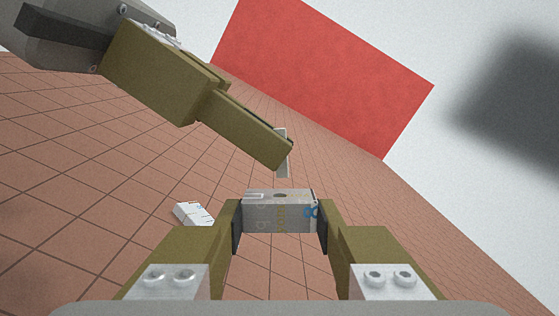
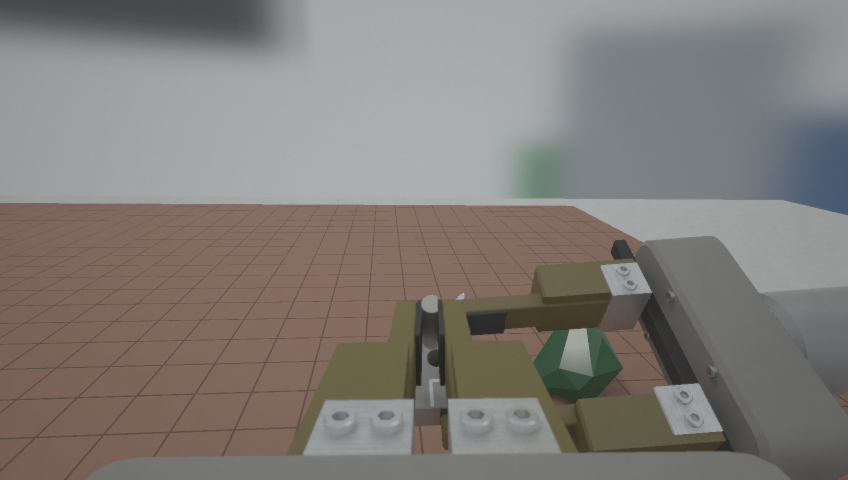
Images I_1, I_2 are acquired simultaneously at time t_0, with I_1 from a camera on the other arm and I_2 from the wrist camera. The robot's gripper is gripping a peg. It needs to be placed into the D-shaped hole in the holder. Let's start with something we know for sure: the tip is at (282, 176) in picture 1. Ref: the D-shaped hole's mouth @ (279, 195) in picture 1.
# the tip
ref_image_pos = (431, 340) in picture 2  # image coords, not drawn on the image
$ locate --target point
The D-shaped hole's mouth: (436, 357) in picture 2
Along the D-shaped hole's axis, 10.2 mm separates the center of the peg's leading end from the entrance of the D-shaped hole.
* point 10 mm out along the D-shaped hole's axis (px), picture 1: (279, 178)
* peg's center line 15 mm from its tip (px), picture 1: (280, 150)
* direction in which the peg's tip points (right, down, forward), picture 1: [0.07, 0.97, 0.22]
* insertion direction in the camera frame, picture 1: [0.00, 0.98, 0.22]
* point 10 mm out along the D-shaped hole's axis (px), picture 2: (436, 344)
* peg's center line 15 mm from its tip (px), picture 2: (431, 321)
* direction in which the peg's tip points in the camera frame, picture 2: [0.01, 0.65, 0.76]
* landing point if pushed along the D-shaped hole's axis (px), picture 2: (431, 354)
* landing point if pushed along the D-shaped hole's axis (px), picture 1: (282, 194)
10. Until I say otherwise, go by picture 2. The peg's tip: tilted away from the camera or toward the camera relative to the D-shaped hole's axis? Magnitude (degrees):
3.8 degrees away
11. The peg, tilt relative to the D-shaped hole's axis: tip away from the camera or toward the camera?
away
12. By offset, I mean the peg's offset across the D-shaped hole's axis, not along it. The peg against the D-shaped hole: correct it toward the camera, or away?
toward the camera
